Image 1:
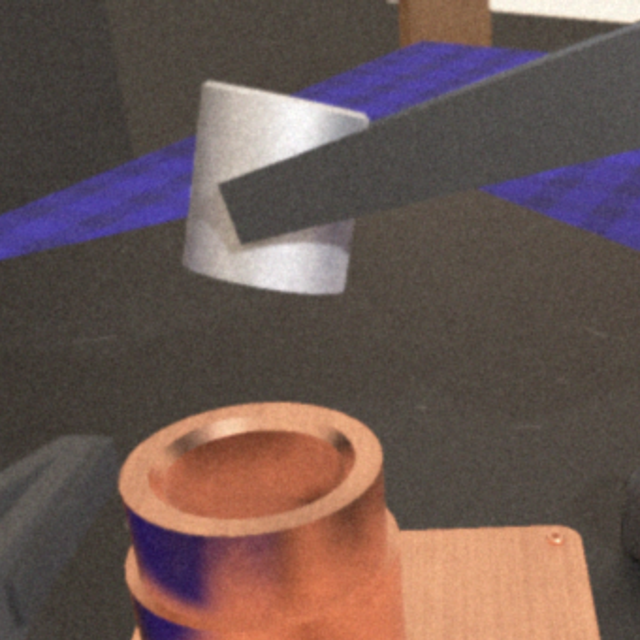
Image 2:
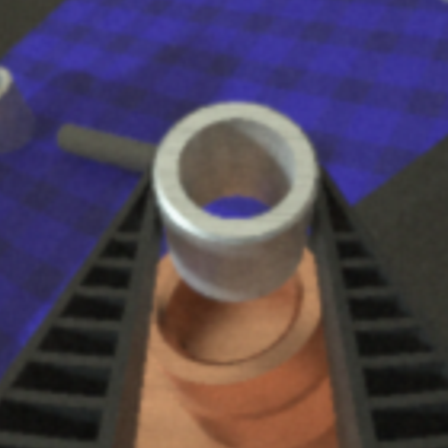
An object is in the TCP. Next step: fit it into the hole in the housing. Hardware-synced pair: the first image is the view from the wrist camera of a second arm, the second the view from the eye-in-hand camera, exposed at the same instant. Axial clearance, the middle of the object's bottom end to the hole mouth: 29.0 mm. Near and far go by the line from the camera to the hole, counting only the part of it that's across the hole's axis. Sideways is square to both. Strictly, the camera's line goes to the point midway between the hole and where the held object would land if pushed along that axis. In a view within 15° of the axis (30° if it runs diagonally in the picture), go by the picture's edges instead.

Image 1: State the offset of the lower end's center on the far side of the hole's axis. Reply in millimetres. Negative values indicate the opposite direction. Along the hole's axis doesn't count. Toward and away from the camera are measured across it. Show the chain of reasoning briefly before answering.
Image 1: lower end at [265, 276], hole at [253, 463]
Image 2: lower end at [236, 238], hole at [227, 299]
Let g be the gap along the axis, d the offset away from image 1's camera, and s the offset to the right in image 1
s ≈ 5.7 mm
In image 1 it looks 29.5 mm out along the axis: 0.86 g + 0.51 d - 0.01 s = 29.5
In image 2 it looks 6.7 mm across the axis (right is positive): 0.95 d - 0.32 s = 6.7
Solving: g = 29.0 mm, d = 9.0 mm
So: 9.0
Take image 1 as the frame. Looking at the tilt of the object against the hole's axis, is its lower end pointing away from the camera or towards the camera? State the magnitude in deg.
Towards, 13°
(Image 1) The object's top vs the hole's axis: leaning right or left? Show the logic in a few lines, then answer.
Lower end at [265, 276]
20 mm back along its center line: [281, 149]
If it were straight, that would be at [249, 152]
The difference has a component of 33.1 px right
At about 6.68 px/mm, that's 33.1 / 6.68 = 5.0 mm
Its top leans asin(5.0 / 20) = 14° that way, so its lower end points left
So: Right
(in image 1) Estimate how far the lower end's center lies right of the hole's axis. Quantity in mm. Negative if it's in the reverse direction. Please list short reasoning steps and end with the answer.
Lower end at [265, 276], hole at [253, 463]
Gap along the axis ≈ 29.0 mm
Pushed straight in, it lands at [284, 432]
Its miss has a component of 34.7 px right
Scale that way ≈ 6.05 px/mm
Offset = 34.7 / 6.05 = 5.7 mm
So: 5.7
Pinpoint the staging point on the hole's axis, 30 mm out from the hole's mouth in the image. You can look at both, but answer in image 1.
[229, 295]
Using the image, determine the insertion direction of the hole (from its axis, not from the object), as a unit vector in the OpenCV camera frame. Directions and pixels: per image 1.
[-0.02, 0.85, 0.53]
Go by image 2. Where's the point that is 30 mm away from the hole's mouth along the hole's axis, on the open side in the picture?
[186, 221]
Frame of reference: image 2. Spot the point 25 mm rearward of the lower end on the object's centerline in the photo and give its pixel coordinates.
[236, 175]
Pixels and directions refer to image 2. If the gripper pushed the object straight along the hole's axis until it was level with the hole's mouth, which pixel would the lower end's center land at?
[271, 313]
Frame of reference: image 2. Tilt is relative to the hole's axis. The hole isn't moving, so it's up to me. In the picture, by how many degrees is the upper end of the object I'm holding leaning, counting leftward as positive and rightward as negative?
-8°
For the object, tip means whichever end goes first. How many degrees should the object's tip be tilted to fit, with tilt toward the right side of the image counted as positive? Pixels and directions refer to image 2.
8°
